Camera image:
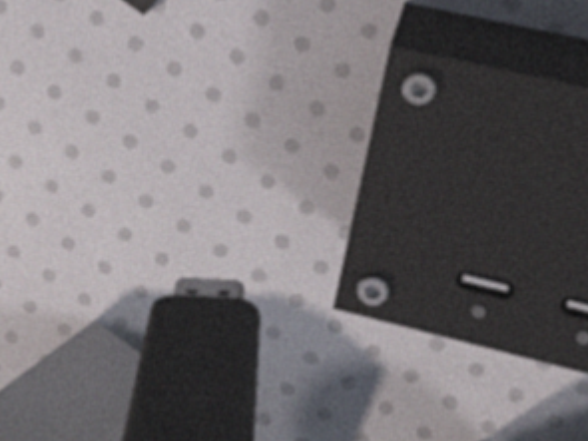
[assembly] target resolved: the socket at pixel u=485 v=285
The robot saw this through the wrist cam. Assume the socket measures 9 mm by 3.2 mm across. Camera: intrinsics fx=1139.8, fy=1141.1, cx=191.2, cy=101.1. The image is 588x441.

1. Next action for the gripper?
Tilt the held USB connector's rear end 10° left and 4° toward the camera, pivoting on its tip. Roll it 8° clockwise, as seen from its rear end. Shift the held USB connector 35.0 mm right and 11.6 mm away from the camera. Then push it straight in.

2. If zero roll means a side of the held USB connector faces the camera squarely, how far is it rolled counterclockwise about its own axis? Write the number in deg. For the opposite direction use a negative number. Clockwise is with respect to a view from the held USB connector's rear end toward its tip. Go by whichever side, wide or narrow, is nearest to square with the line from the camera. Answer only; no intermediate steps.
6
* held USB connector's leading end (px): (209, 286)
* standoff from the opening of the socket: 44.9 mm
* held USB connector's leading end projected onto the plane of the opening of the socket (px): (275, 162)
